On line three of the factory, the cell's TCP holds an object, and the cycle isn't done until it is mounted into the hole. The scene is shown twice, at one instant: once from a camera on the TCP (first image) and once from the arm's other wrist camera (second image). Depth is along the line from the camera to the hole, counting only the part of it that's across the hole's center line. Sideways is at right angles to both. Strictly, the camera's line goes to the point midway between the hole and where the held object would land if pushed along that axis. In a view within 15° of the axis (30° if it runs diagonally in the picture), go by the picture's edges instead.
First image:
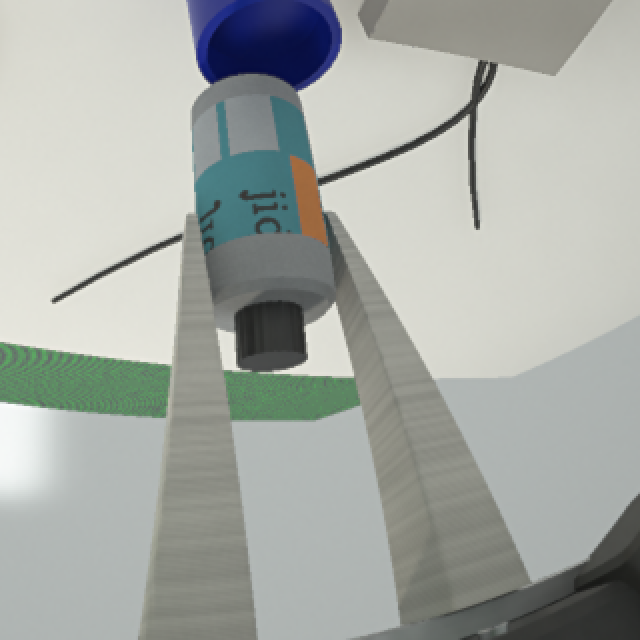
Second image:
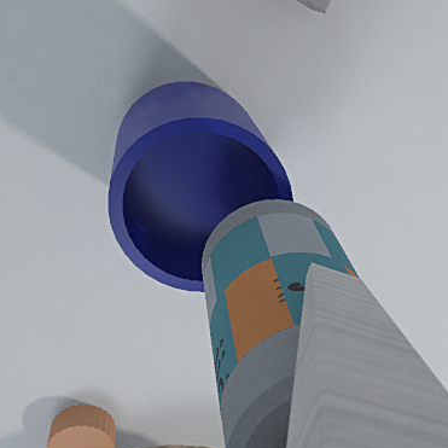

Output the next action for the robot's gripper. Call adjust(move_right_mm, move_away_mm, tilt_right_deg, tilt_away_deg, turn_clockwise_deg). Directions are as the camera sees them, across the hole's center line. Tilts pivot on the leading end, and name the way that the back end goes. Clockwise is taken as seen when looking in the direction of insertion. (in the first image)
adjust(11.1, -13.9, 3, 1, 0)
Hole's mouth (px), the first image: (270, 49)
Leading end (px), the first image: (245, 108)
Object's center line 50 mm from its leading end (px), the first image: (264, 262)
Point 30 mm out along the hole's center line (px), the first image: (292, 131)
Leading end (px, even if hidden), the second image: (271, 261)
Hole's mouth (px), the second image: (204, 211)
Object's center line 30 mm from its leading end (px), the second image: (294, 331)
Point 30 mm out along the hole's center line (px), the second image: (217, 266)
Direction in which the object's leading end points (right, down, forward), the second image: [-0.24, -0.56, 0.79]
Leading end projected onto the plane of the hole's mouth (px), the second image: (265, 248)
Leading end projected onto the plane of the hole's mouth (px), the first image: (241, 90)

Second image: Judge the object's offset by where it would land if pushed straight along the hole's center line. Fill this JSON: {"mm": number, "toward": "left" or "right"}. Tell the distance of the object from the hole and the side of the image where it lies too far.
{"mm": 11.2, "toward": "right"}

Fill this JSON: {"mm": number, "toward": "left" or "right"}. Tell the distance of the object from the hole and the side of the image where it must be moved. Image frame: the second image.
{"mm": 11.2, "toward": "left"}
